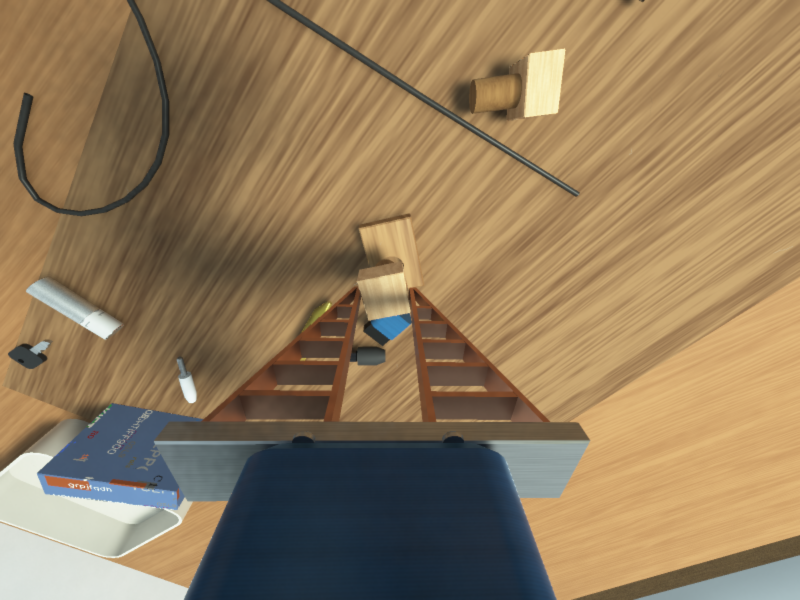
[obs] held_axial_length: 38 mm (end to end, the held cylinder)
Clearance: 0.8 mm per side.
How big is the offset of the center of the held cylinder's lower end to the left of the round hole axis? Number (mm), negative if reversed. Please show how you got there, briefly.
Tip at (386, 269), round hole at (392, 267)
Gap along the axis ≈ 3.5 mm
Pushed straight in, it lands at (386, 267)
Its miss has a component of 5.9 px to the left
Scale that way ≈ 1.53 px/mm
Offset = 5.9 / 1.53 = 3.9 mm
So: 3.9

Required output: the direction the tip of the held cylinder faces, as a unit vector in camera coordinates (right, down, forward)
[-0.03, -0.48, 0.88]

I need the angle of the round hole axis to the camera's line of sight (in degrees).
22 degrees
